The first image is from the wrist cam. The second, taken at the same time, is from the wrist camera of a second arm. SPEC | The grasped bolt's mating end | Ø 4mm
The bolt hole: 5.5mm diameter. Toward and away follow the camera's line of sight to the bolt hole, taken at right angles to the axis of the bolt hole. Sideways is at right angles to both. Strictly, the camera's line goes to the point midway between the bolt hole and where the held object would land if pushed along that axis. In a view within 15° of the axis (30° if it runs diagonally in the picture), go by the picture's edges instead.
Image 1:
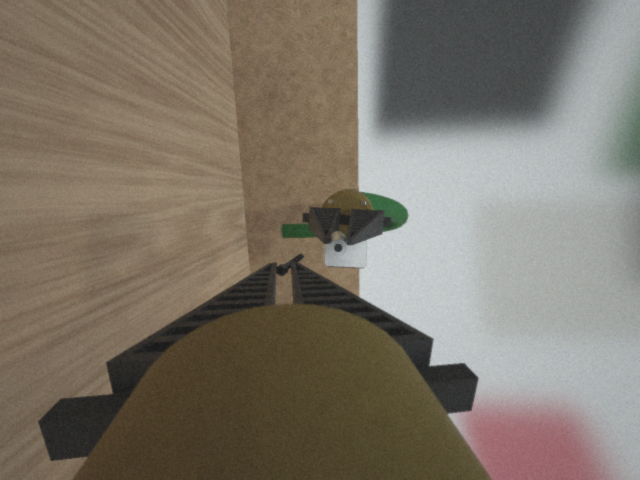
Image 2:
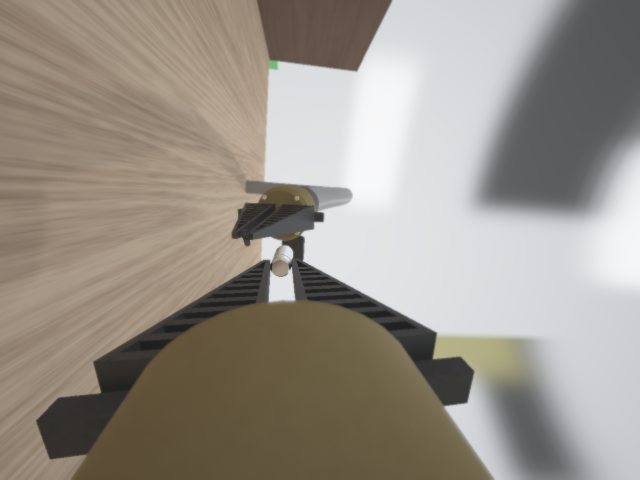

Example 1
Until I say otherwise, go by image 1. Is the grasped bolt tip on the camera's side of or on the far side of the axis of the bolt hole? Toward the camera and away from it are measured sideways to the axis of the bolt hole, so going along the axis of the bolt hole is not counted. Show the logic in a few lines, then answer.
Tip at (301, 256), bolt hole at (338, 247)
Gap along the axis ≈ 3.0 mm
Pushed straight in, it lands at (301, 255)
Its miss has a component of 14.1 px away from the camera
Scale that way ≈ 1.49 px/mm
Offset = 14.1 / 1.49 = 9.5 mm
=> Far side
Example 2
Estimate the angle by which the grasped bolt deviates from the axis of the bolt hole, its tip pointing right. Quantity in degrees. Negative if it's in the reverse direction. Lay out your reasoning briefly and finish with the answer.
Tip at (301, 256)
20 mm back along its center line: (286, 266)
If it were straight, that would be at (296, 267)
The difference has a component of 10.3 px left
At about 1.79 px/mm, that's 10.3 / 1.79 = 5.8 mm
Its back end leans asin(5.8 / 20) = 17° that way, so its tip points right
=> +17
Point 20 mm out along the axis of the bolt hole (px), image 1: (338, 258)
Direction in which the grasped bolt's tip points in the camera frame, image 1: [0.35, -0.23, 0.91]
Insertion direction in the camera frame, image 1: [0.06, -0.25, 0.97]
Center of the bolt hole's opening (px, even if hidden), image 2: (284, 253)
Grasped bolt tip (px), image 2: (247, 243)
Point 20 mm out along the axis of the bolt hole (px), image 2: (286, 244)
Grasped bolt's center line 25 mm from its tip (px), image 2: (244, 234)
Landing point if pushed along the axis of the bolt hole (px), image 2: (246, 245)
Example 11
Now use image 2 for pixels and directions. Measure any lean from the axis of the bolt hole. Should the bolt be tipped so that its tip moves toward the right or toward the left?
Its tip should move toward the left.
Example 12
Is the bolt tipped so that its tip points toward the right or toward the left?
Its tip points toward the right.
